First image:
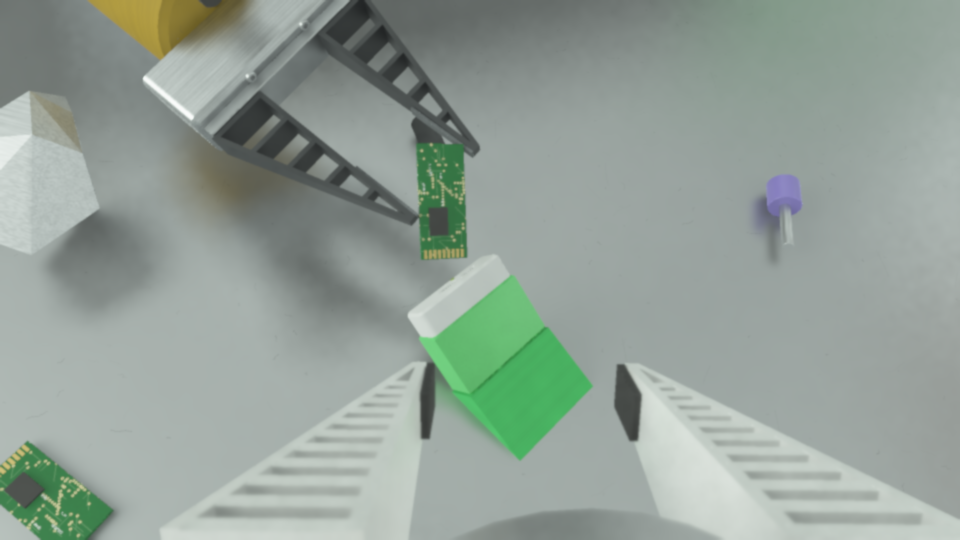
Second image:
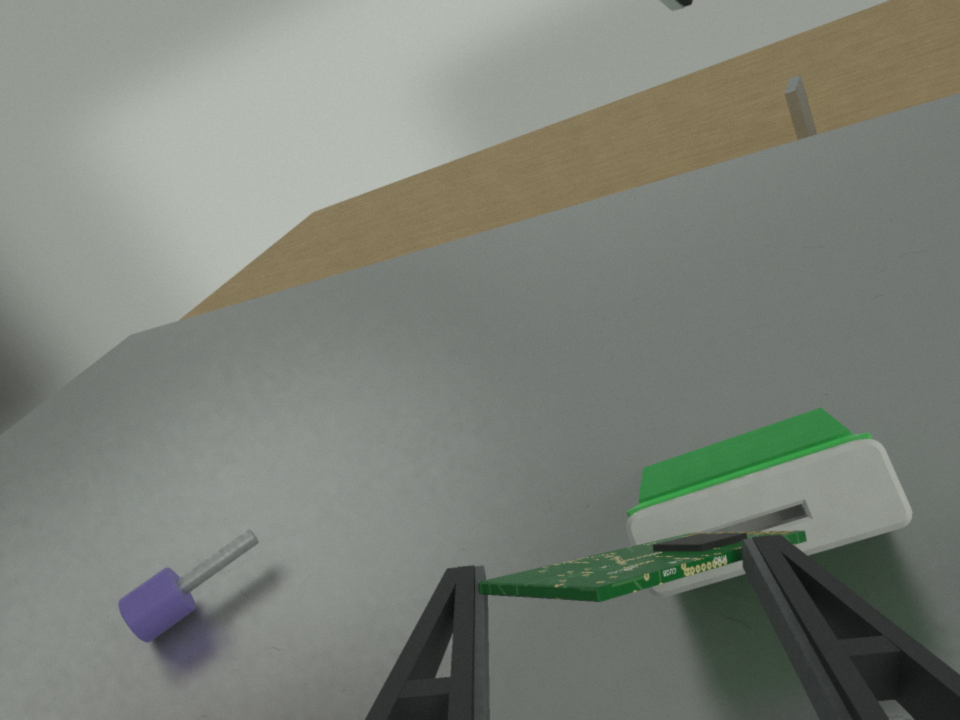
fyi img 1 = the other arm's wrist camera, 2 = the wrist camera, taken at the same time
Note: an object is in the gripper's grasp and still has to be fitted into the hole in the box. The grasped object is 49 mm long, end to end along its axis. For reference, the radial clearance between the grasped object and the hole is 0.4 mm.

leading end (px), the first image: (444, 258)
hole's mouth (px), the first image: (457, 279)
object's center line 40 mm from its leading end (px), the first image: (440, 164)
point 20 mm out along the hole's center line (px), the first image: (432, 240)
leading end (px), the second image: (745, 536)
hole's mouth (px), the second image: (744, 529)
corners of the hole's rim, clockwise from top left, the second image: (683, 540), (802, 503), (808, 517), (687, 553)
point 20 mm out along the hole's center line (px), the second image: (745, 541)
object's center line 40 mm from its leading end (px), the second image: (580, 579)
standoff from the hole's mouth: 10.4 mm
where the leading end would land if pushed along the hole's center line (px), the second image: (744, 530)
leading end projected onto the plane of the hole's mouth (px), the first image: (457, 279)
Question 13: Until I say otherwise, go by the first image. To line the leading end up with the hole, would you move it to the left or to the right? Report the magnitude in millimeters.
right, 0.1 mm
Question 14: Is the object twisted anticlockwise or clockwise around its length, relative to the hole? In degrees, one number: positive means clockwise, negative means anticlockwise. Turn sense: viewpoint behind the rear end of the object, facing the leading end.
13
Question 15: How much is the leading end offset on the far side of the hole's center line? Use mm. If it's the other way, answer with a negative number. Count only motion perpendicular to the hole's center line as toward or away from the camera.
0.2
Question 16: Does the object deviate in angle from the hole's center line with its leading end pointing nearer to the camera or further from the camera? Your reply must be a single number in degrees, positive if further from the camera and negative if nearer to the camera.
-7
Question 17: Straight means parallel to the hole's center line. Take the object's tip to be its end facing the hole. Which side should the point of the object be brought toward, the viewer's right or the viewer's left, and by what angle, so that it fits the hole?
The viewer's right, 30°
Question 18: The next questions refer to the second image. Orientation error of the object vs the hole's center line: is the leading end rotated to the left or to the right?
right
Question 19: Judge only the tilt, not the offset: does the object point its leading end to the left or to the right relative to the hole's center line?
right
